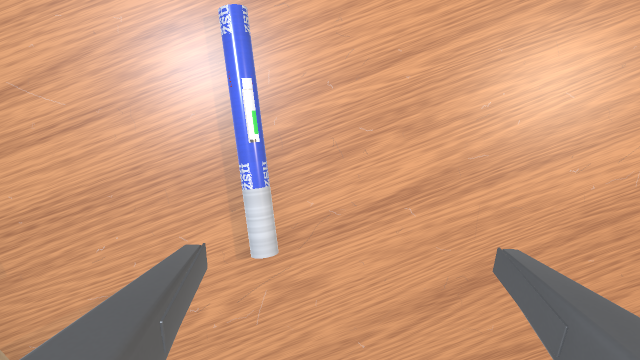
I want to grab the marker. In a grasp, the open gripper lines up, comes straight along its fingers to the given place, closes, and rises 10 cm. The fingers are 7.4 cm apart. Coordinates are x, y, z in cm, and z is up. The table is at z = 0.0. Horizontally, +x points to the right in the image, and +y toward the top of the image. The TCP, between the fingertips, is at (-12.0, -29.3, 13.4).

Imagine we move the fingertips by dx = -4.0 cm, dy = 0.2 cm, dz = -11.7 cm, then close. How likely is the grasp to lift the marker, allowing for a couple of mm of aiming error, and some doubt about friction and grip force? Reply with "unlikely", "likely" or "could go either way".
unlikely

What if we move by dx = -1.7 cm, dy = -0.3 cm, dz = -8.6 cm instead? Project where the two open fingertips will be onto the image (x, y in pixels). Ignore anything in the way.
(222, 210) and (376, 212)

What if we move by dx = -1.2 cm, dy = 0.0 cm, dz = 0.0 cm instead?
(159, 255) and (448, 259)

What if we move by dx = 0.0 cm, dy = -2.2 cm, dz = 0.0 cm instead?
(209, 337) and (491, 340)

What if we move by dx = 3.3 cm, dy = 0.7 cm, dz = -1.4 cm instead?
(334, 215) and (585, 219)
